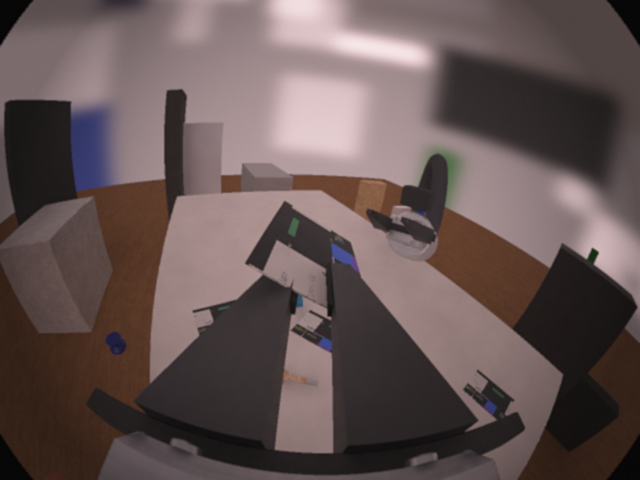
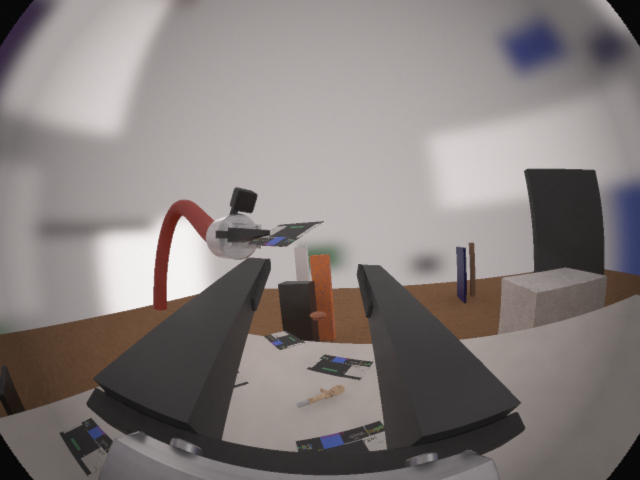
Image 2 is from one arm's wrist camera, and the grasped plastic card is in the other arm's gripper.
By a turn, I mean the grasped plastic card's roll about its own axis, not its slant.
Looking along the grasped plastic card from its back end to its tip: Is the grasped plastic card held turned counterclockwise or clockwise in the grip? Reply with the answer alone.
clockwise
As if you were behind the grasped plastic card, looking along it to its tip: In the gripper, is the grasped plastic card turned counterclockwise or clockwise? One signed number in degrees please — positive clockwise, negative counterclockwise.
+30
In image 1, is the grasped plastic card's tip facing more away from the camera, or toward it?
away
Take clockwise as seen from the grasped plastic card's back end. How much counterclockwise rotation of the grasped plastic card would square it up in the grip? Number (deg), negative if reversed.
+30
